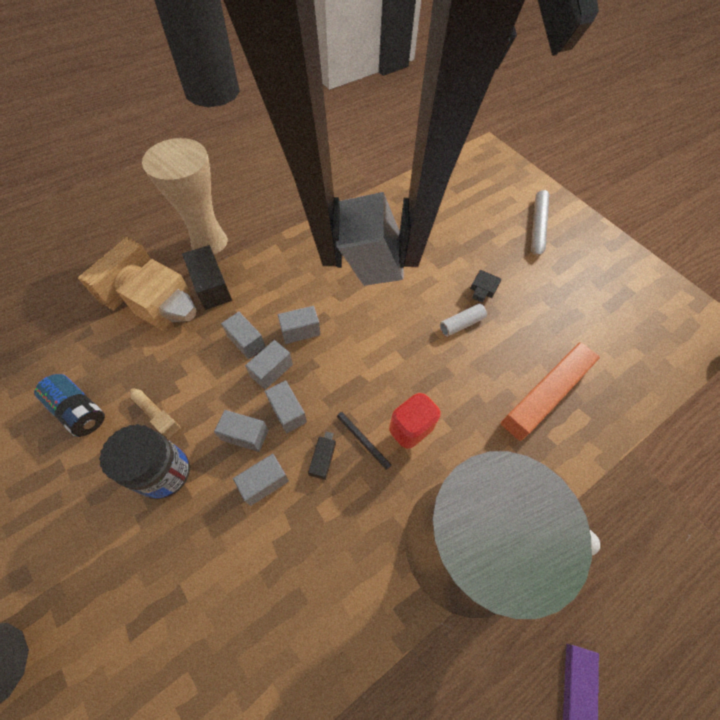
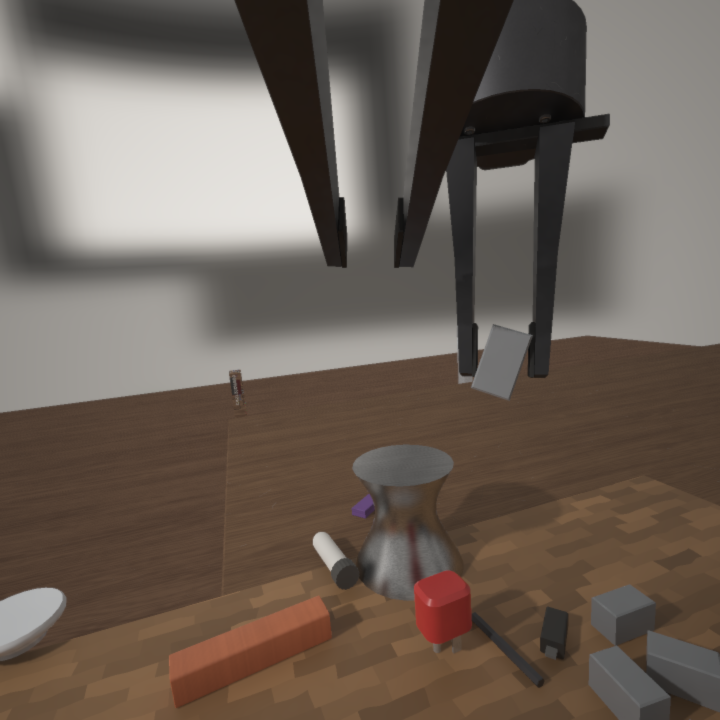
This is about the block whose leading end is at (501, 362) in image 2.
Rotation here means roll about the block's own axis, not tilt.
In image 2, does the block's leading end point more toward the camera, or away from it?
toward
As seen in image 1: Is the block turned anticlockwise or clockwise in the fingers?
anticlockwise
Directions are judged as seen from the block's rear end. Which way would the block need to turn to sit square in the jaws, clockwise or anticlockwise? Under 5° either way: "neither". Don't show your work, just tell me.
clockwise
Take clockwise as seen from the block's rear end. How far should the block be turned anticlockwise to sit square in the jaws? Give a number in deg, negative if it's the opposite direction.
-18
